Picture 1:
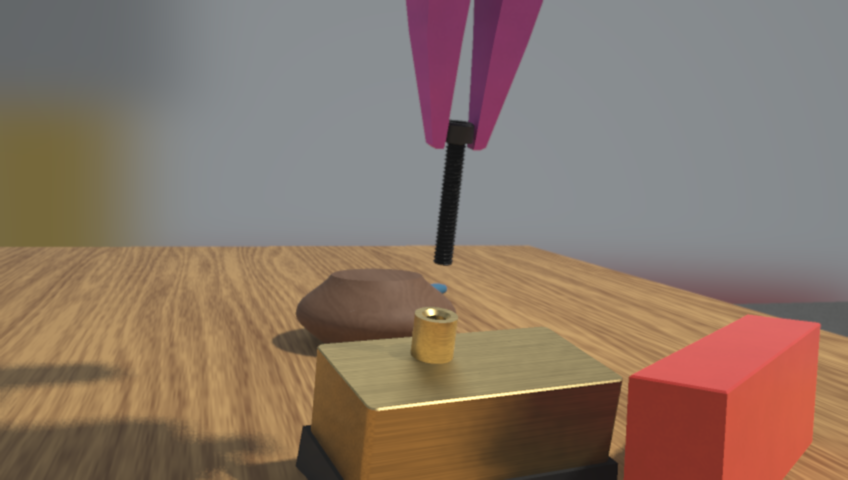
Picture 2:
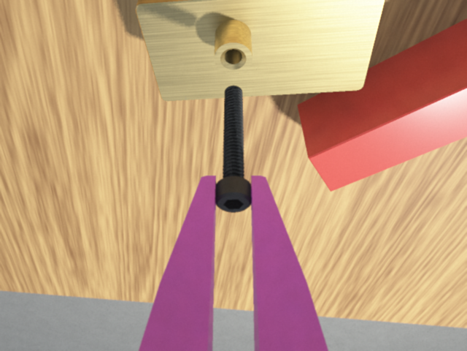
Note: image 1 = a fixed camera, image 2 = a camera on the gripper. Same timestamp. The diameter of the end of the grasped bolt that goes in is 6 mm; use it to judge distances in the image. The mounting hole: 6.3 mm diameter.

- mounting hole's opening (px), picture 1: [436, 314]
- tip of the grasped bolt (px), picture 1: [442, 263]
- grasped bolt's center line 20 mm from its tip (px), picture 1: [450, 197]
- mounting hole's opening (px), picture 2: [233, 59]
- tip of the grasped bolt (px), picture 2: [233, 91]
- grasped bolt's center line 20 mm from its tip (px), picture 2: [233, 139]
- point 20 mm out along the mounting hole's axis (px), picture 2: [233, 99]
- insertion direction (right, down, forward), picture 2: [0.00, -0.80, 0.59]
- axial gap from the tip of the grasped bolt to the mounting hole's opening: 16.4 mm
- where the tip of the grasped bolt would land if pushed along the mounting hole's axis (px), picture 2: [233, 59]
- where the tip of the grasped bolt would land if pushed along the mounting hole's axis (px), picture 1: [436, 314]
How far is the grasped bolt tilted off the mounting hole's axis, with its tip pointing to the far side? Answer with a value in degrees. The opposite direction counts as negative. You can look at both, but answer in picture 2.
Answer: 0
